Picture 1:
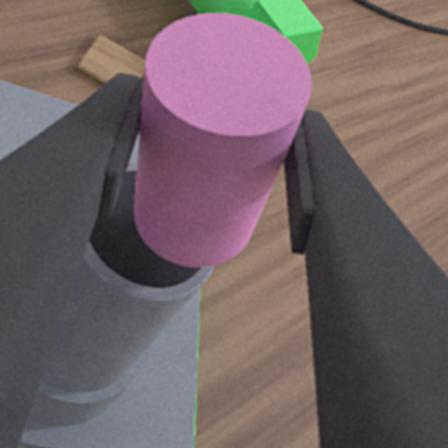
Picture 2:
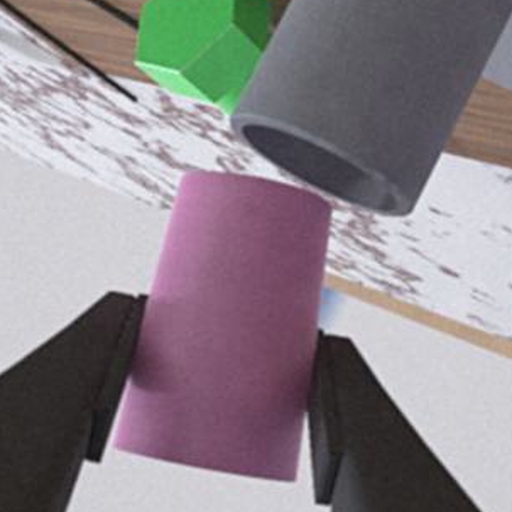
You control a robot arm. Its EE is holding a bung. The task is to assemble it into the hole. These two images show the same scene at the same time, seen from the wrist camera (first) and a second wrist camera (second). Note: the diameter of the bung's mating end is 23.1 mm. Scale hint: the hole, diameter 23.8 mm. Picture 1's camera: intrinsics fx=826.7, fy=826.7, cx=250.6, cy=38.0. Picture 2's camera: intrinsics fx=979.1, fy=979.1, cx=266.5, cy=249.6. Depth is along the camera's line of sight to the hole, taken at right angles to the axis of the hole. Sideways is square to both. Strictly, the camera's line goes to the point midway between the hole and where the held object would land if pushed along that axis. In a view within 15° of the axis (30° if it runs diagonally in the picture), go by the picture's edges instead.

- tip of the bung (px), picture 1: (194, 213)
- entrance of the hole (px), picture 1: (148, 226)
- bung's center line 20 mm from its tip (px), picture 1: (212, 141)
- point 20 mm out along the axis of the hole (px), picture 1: (194, 161)
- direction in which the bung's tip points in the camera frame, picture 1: [-0.19, 0.71, 0.68]
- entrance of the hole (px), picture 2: (318, 169)
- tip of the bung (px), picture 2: (256, 194)
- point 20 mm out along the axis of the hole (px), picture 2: (251, 299)
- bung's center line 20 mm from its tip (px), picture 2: (228, 339)
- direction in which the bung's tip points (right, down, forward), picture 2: [0.19, -0.97, 0.17]
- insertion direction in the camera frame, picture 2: [0.46, -0.88, 0.12]
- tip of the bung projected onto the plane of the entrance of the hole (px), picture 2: (279, 150)
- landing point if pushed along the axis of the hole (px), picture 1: (178, 234)

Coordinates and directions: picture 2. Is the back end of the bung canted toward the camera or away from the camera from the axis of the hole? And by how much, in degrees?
toward, 3.2°

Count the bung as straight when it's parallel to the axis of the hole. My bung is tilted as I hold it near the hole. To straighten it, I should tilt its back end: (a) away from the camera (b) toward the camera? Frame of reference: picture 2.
a

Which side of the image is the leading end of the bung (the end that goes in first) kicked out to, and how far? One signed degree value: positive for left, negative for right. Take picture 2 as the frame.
16.3°

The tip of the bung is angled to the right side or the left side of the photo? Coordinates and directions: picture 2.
It is angled to the left side.

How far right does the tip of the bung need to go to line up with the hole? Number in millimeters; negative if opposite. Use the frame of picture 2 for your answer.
+5.9

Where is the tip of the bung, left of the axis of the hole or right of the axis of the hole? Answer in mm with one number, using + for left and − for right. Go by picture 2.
+5.9
